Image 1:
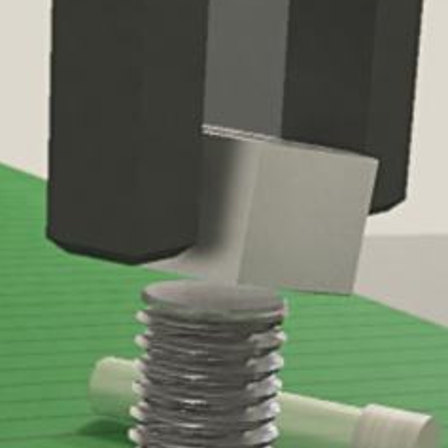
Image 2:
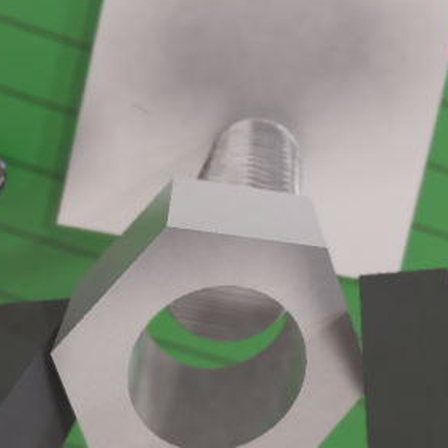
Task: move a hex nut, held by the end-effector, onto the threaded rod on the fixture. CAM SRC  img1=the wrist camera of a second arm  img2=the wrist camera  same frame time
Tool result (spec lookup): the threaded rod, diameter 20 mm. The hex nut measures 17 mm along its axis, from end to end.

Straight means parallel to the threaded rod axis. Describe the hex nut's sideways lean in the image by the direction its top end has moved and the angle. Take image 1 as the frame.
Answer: Right, 5°

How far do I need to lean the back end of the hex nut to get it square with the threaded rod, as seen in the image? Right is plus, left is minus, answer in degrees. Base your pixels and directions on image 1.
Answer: -5°

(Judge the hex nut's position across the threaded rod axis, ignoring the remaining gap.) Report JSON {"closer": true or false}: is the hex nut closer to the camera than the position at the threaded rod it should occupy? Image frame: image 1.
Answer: {"closer": true}

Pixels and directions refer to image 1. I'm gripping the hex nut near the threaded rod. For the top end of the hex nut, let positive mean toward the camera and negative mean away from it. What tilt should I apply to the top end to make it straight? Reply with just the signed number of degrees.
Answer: 4

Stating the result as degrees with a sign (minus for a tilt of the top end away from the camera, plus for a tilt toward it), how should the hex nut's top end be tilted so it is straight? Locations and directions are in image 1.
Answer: +4°
